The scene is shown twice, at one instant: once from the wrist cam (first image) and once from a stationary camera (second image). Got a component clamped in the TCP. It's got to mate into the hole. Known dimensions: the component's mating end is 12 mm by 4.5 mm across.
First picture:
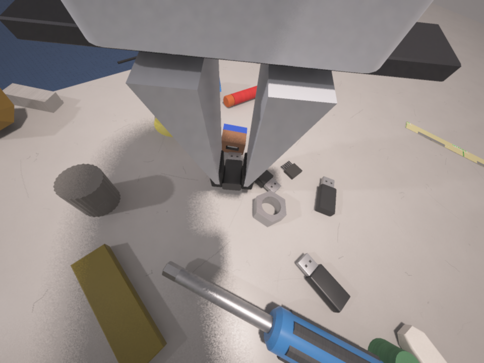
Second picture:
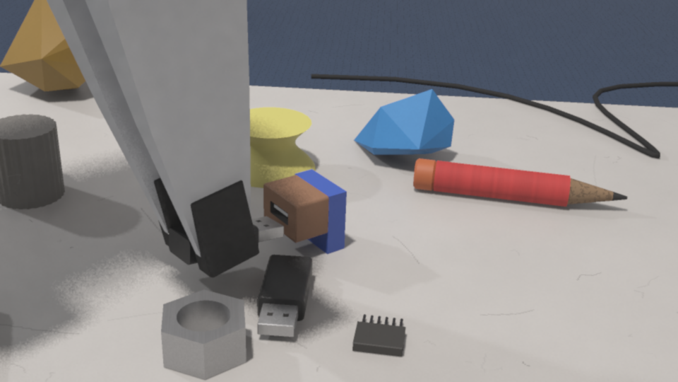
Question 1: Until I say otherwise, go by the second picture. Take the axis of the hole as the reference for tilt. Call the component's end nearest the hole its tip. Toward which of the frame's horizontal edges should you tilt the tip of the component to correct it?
Toward the top edge
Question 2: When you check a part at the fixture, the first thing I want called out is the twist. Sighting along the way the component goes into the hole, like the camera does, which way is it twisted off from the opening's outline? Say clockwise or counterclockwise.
counterclockwise
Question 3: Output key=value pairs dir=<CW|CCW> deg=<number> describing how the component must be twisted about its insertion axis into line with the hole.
dir=CW deg=6
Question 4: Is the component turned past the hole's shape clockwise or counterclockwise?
counterclockwise
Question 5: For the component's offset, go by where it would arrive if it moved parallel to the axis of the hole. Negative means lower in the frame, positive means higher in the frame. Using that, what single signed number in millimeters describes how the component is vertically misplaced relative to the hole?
-4.4 mm
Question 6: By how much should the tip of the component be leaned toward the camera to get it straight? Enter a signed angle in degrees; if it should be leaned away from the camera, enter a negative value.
4°
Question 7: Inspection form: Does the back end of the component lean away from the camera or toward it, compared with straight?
The back end leans 4° toward the camera.
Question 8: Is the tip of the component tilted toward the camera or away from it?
away
